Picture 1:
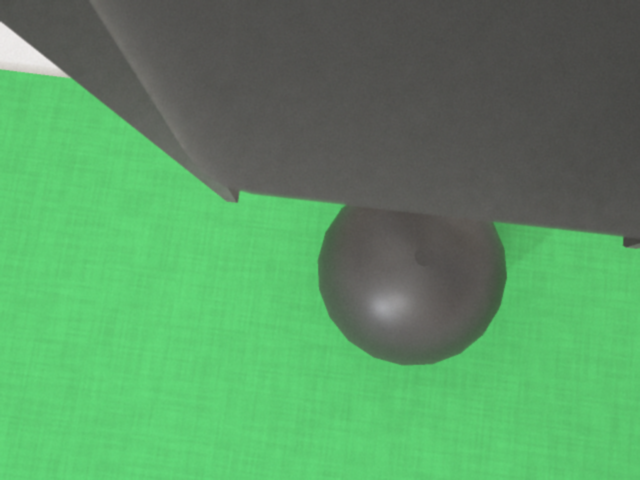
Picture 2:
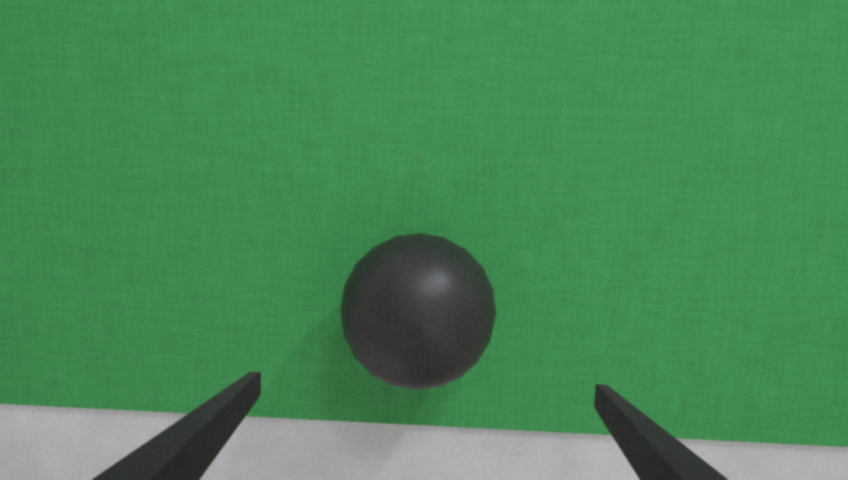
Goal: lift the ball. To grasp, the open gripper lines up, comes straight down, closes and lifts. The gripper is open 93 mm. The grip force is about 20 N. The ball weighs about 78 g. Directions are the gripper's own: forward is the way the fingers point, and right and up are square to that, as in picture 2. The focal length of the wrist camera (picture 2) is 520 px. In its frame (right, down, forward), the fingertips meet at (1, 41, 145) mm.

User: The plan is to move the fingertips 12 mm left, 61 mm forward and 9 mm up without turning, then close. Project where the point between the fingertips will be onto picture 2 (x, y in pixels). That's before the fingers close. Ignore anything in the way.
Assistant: (400, 302)

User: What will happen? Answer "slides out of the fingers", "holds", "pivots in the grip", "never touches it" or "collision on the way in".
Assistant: holds
